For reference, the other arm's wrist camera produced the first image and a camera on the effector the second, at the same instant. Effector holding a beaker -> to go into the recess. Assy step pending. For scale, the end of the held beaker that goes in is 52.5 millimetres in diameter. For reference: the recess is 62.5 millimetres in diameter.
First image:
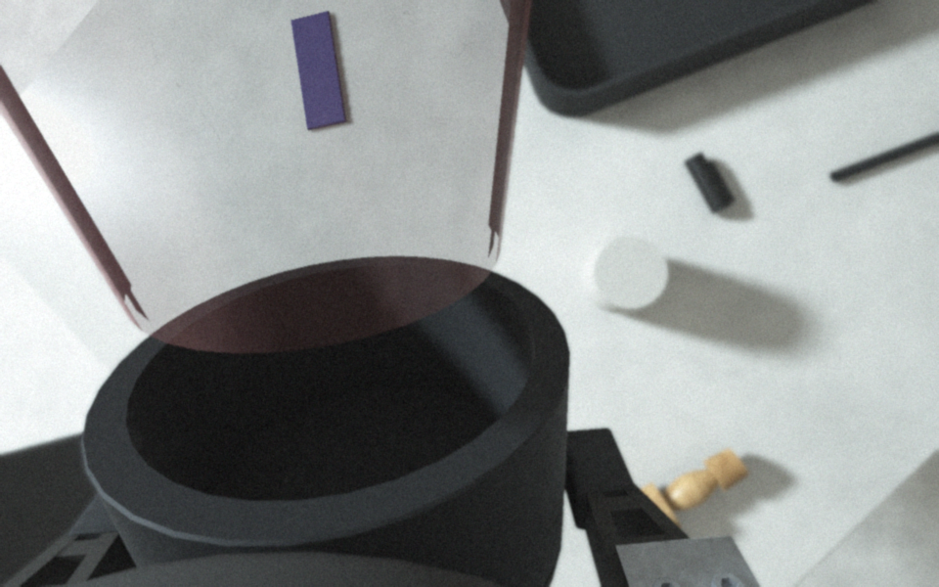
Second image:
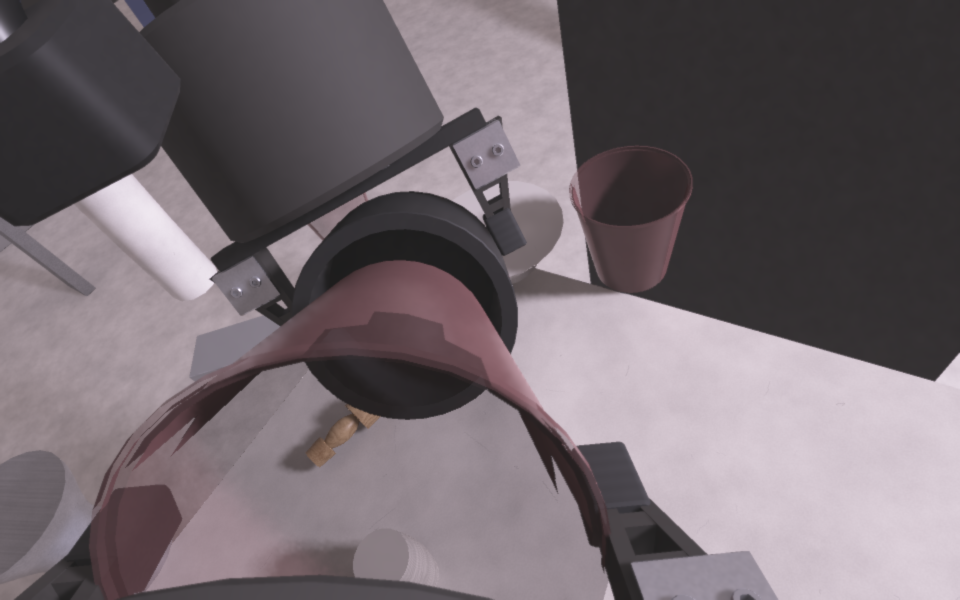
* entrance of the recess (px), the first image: (342, 345)
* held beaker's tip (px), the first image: (324, 253)
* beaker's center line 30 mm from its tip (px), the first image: (280, 28)
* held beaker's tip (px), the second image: (402, 345)
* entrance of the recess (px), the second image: (406, 323)
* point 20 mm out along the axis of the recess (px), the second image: (401, 350)
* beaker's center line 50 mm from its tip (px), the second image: (384, 448)
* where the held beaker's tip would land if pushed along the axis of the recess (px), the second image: (406, 323)
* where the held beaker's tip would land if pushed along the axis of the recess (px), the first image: (342, 345)
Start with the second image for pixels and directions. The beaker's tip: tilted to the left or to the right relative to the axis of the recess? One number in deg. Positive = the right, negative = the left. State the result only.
0
